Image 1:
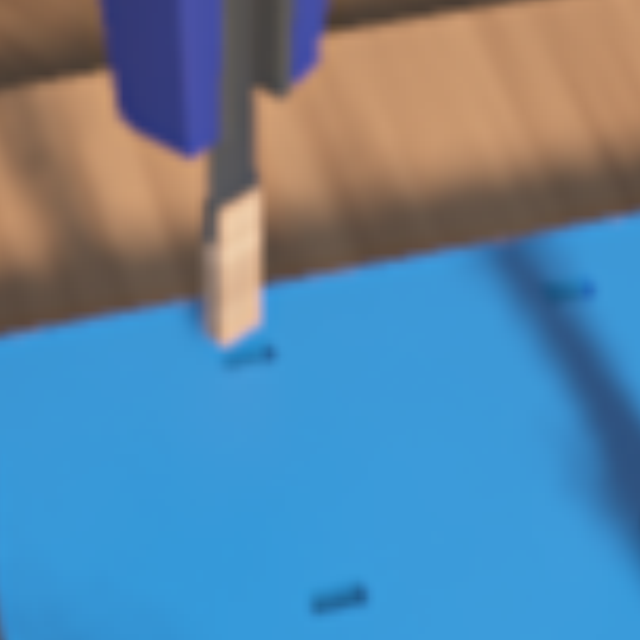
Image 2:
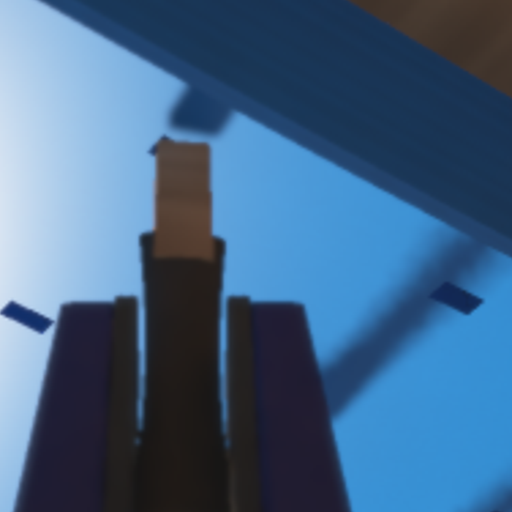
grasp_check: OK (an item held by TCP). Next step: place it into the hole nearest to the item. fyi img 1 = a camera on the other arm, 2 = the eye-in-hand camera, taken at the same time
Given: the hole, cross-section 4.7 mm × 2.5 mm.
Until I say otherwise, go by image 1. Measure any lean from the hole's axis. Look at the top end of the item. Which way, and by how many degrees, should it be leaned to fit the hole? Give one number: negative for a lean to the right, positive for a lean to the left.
-3°
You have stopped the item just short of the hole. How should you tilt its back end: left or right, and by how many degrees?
Right, 3°
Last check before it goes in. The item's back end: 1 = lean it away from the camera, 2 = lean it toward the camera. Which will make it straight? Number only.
2
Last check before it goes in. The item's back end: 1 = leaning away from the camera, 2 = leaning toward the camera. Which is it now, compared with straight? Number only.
1
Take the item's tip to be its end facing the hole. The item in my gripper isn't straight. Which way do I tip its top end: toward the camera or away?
Toward the camera.
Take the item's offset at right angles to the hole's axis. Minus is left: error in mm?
-1.2 mm
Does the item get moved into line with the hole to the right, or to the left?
right
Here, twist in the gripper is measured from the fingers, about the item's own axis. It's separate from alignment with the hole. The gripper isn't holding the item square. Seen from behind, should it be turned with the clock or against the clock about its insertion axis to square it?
It should be turned against the clock.
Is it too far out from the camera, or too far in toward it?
Too far out from the camera, 1.4 mm.
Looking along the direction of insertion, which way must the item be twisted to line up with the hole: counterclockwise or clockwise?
clockwise
